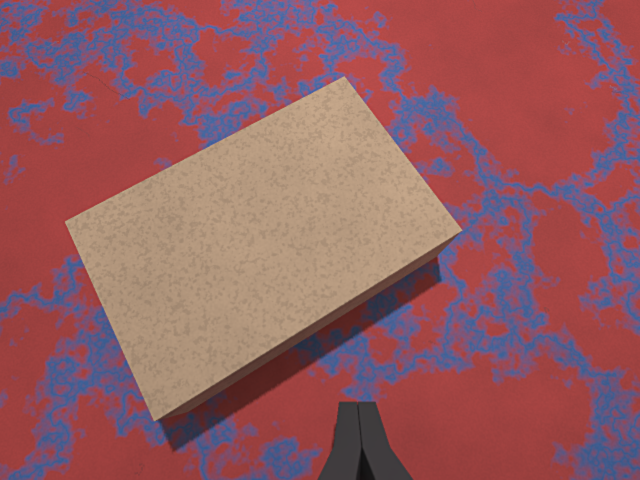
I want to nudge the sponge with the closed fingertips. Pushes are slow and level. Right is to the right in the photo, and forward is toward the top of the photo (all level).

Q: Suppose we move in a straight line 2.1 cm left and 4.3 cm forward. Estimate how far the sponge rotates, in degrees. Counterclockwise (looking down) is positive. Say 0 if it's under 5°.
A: 0

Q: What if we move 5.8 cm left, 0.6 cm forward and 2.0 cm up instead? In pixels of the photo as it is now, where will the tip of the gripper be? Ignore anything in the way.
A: (141, 400)
